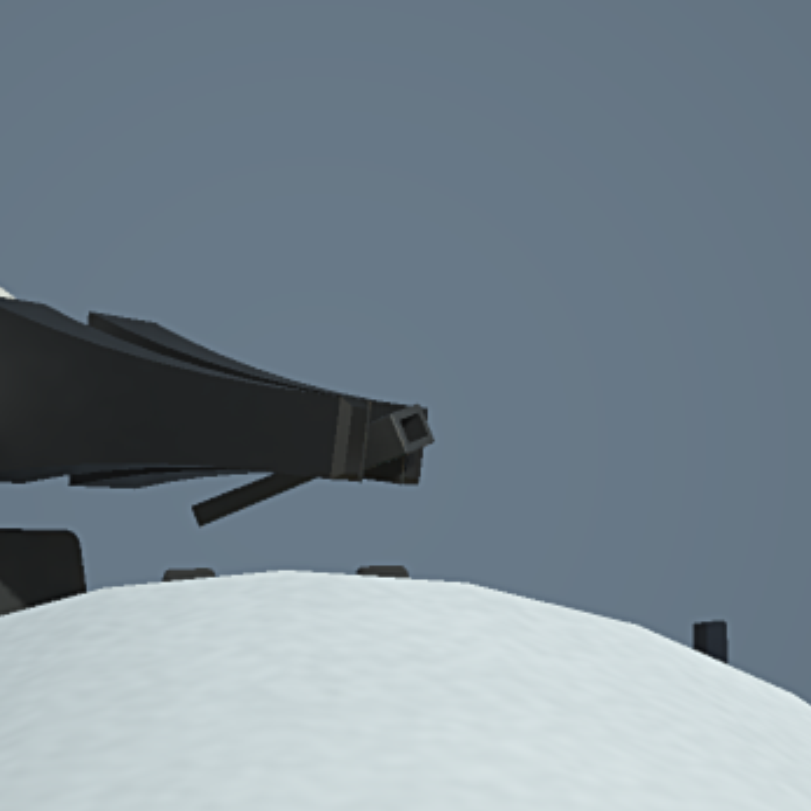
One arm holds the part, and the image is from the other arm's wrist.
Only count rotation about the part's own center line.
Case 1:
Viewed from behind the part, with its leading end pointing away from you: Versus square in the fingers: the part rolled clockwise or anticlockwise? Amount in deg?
Clockwise, 18°
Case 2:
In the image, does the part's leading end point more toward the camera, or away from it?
Toward
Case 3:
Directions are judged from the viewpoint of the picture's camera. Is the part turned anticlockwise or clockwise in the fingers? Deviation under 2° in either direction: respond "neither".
Anticlockwise
